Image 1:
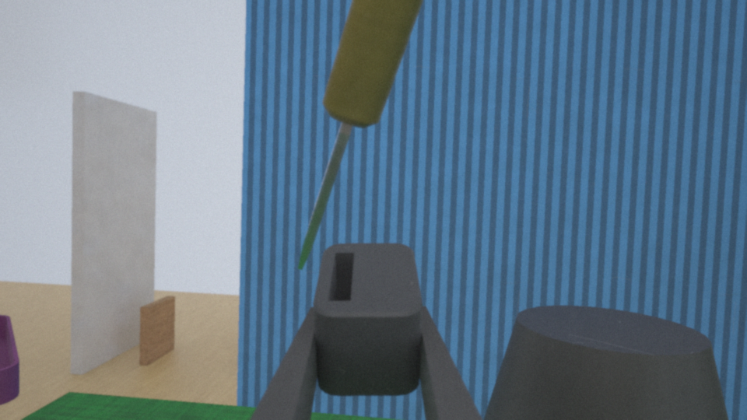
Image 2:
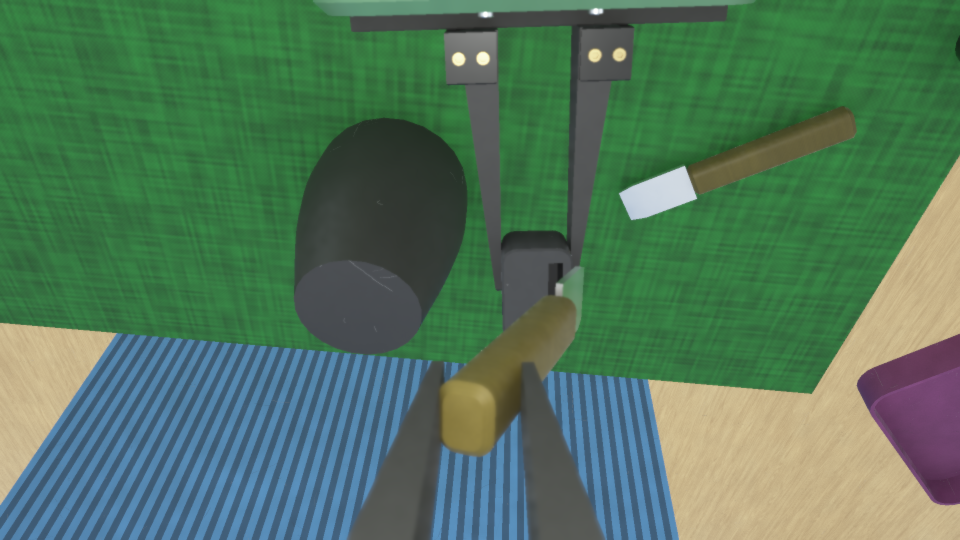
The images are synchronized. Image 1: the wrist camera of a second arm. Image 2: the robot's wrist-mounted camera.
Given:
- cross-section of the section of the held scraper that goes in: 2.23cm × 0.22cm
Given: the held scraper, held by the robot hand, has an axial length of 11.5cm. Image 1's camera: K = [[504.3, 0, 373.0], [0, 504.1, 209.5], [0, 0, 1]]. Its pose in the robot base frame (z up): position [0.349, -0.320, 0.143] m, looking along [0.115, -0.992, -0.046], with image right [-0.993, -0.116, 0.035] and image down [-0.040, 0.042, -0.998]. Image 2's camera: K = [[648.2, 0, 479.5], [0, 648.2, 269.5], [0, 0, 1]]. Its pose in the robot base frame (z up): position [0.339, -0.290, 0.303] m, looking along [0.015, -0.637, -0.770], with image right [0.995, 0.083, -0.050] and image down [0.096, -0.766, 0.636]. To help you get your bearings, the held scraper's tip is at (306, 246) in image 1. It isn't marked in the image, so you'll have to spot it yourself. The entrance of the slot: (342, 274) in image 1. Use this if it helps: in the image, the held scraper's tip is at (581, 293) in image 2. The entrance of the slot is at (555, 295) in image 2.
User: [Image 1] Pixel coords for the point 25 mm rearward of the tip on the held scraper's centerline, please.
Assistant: (335, 158)
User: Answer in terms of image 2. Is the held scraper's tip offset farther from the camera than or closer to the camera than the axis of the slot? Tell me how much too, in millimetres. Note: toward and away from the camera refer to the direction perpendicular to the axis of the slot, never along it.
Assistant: 2.7 mm closer
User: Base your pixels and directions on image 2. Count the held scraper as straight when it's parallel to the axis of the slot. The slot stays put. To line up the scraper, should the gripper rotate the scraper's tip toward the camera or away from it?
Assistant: Rotate the tip 14° toward the camera.
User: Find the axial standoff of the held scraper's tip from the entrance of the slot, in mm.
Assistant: 11.0
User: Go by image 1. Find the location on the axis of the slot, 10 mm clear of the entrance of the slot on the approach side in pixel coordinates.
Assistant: (341, 240)
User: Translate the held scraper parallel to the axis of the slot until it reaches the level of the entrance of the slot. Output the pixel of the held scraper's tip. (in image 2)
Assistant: (577, 282)
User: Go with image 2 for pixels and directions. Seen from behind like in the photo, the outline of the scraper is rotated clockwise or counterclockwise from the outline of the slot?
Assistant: clockwise
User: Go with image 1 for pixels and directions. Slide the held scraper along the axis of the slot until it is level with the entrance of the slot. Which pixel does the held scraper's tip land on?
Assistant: (309, 284)
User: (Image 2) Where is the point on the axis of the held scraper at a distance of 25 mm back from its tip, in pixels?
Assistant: (565, 310)
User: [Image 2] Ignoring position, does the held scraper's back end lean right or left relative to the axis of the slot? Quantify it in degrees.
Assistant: 16 deg left
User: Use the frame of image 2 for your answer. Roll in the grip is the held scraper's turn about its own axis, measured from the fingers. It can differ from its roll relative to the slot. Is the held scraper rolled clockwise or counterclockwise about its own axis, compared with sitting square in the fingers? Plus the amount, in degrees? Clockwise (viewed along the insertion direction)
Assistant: 1 deg clockwise
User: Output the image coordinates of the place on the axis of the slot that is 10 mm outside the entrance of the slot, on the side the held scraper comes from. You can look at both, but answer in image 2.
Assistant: (557, 305)
